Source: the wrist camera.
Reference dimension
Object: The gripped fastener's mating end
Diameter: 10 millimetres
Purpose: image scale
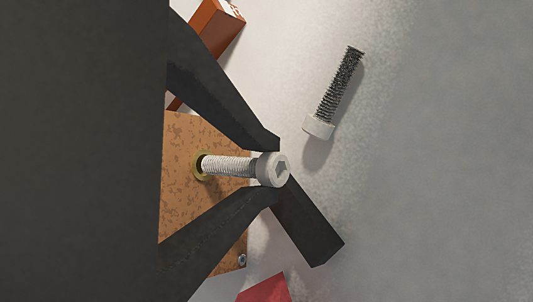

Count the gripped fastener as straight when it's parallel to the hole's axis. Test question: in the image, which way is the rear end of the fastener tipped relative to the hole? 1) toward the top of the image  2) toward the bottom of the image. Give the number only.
2
